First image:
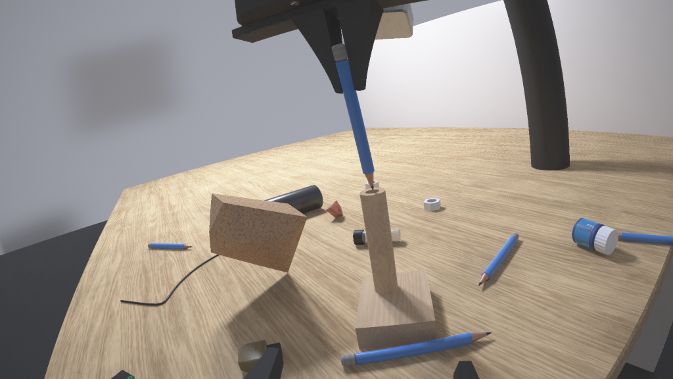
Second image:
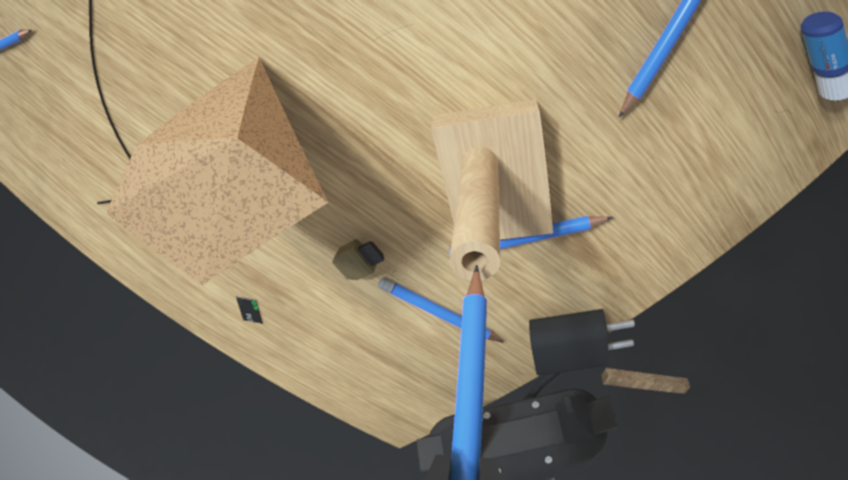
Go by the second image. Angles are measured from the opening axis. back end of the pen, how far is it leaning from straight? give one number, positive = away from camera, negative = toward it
+15.1°
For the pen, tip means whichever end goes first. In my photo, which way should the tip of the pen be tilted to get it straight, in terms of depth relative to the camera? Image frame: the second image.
Away from the camera
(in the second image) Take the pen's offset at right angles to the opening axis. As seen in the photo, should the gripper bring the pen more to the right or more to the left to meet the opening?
It should bring it more to the left.
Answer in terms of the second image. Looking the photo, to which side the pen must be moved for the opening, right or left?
Left
